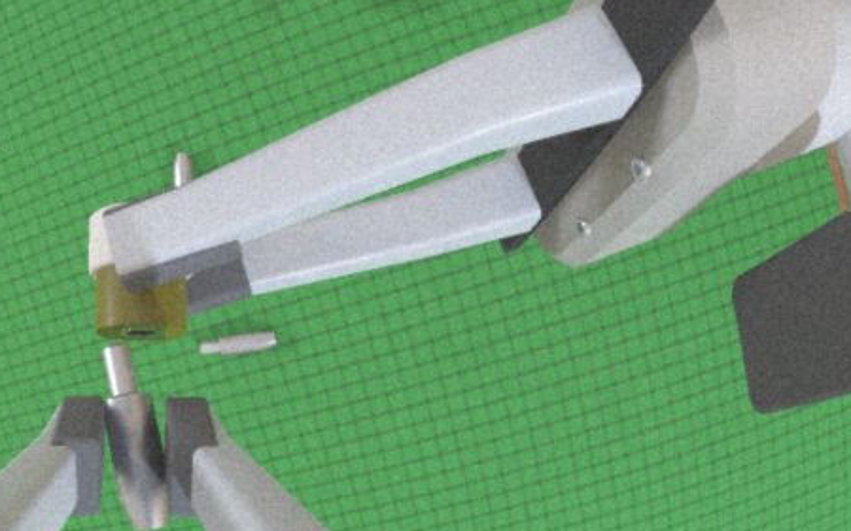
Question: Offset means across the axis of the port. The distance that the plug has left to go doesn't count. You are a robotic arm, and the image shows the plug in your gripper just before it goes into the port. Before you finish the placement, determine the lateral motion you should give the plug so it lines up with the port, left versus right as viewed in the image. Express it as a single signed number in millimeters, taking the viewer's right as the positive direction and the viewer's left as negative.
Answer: +5 mm
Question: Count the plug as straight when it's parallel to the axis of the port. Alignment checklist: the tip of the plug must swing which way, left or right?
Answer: right
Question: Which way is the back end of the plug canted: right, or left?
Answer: It's canted right.
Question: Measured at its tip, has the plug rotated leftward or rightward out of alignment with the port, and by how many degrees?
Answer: Leftward, 12°
